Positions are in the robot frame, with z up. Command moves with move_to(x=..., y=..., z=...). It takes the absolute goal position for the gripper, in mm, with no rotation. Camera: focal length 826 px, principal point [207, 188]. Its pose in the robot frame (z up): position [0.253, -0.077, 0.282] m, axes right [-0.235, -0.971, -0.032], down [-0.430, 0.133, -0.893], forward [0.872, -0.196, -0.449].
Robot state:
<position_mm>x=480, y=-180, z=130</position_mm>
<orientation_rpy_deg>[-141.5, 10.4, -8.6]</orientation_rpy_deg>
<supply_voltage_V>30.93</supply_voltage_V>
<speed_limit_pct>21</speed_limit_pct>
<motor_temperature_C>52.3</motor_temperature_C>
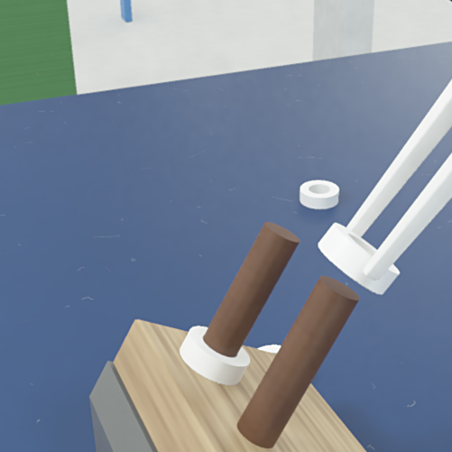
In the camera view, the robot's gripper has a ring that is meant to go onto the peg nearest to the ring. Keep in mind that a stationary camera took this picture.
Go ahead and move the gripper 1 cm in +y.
move_to(x=480, y=-170, z=130)
